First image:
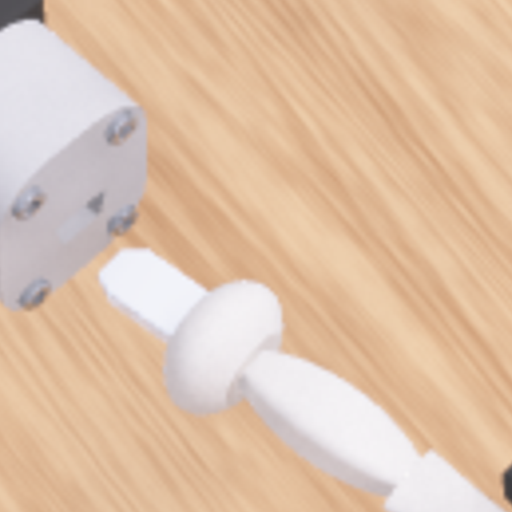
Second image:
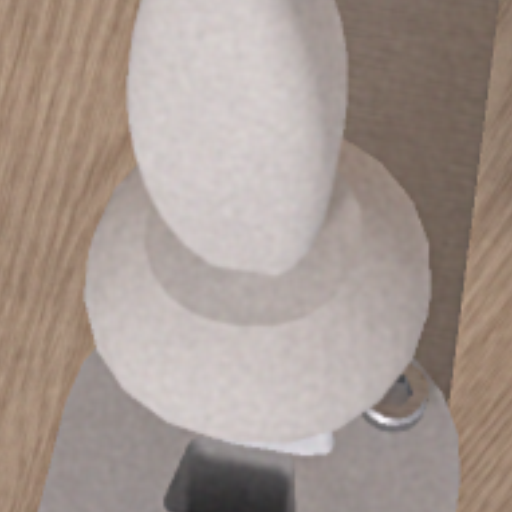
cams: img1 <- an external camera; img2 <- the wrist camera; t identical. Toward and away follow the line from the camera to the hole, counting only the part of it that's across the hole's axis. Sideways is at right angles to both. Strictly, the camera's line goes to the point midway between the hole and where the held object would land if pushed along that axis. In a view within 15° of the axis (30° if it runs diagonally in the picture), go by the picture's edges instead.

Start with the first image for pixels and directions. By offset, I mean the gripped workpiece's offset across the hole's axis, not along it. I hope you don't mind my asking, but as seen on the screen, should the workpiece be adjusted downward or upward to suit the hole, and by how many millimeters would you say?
Upward, 2.3 mm

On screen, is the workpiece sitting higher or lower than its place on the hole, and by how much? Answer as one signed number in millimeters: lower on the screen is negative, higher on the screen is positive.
-2.3 mm

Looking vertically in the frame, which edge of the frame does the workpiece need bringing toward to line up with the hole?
The top edge

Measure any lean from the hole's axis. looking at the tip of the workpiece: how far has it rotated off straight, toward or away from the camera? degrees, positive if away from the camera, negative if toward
-1.6°

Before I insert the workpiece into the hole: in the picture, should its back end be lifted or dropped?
Dropped

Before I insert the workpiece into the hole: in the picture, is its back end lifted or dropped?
Lifted
